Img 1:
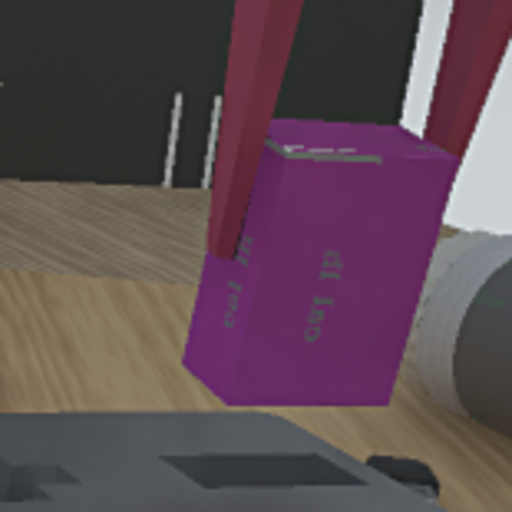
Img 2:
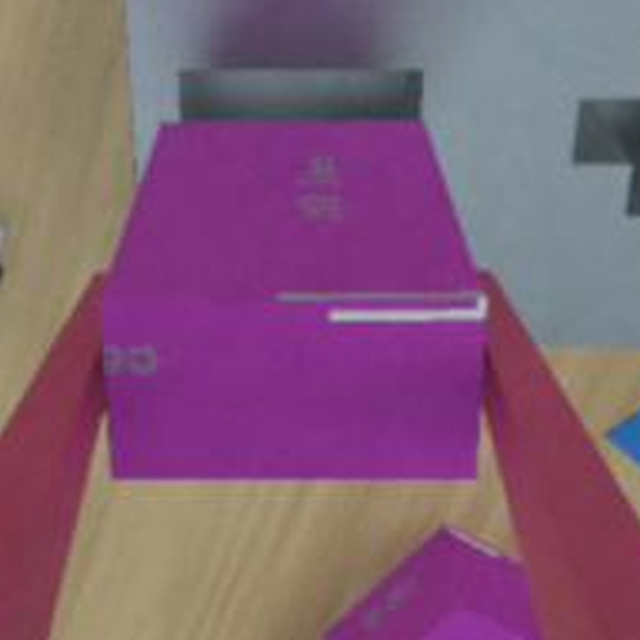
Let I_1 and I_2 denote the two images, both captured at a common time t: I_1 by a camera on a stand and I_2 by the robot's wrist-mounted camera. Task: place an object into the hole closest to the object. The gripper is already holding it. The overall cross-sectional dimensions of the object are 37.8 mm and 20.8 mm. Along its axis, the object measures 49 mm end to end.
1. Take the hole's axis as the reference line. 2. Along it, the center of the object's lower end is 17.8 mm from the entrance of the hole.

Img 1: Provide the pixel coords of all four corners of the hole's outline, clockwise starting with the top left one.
(156, 455), (316, 453), (370, 484), (204, 488)
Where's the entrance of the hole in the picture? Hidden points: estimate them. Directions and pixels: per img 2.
(300, 131)
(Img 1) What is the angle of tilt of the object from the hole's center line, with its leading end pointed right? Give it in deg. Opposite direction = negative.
-4
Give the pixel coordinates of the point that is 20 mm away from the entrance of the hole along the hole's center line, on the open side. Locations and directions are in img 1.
(280, 373)
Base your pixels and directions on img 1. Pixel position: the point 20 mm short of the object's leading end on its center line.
(309, 288)
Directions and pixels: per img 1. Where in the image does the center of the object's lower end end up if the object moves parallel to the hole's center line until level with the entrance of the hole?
(269, 470)
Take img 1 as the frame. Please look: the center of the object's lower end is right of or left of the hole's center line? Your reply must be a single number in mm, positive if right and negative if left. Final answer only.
1.4
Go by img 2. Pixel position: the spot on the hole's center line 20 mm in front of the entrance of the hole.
(301, 199)
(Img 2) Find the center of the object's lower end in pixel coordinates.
(292, 187)
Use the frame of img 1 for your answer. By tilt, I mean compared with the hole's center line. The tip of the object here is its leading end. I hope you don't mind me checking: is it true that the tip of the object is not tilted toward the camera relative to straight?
Yes
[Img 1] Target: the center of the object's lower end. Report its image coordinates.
(284, 385)
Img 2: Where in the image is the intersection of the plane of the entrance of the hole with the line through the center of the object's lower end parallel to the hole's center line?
(292, 127)
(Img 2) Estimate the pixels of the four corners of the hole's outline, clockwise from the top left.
(177, 69), (424, 70), (417, 189), (182, 188)
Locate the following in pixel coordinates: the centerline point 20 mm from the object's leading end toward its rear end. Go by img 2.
(292, 254)
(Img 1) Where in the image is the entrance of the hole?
(263, 470)
